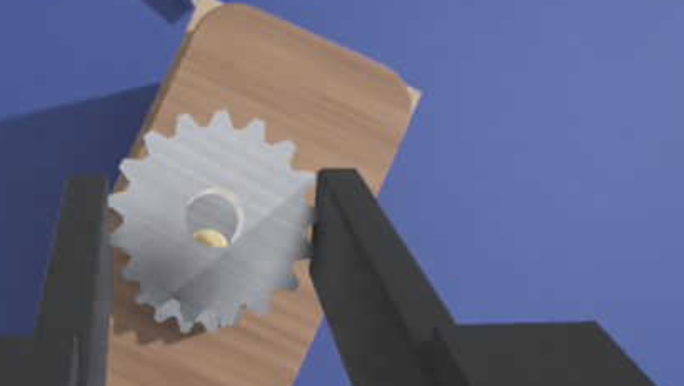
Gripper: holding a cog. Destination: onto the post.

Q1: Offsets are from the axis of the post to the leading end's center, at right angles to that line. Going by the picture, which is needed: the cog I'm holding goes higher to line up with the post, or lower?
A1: lower

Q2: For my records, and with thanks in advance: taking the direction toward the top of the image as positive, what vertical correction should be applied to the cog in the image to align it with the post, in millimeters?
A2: -5 mm

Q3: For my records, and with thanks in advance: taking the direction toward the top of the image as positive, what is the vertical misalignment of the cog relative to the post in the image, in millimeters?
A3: +5 mm
